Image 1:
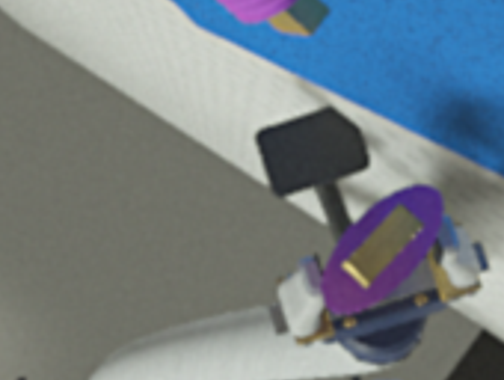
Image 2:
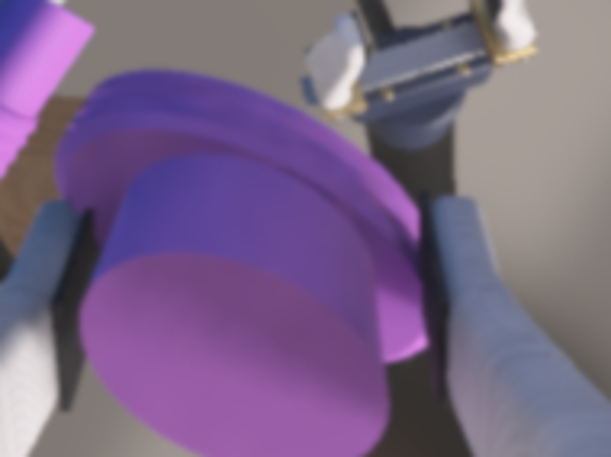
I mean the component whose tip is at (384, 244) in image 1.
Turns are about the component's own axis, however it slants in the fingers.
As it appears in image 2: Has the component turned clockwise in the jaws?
yes
